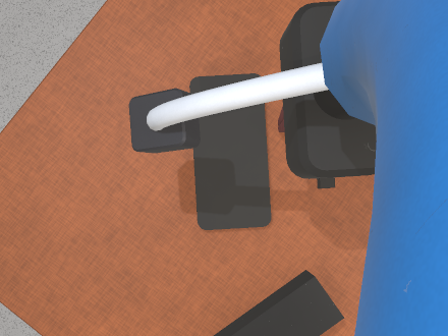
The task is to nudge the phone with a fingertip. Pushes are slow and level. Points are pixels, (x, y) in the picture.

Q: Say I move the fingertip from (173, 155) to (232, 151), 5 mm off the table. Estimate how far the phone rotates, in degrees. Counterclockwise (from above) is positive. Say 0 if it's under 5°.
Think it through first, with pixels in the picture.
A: In the picture, it goes mostly right.
The center of mass is at (229, 151).
The push's line passes through the center of mass.
Pushing right, through the center of mass, slides it with almost no turn.
Answer: 0
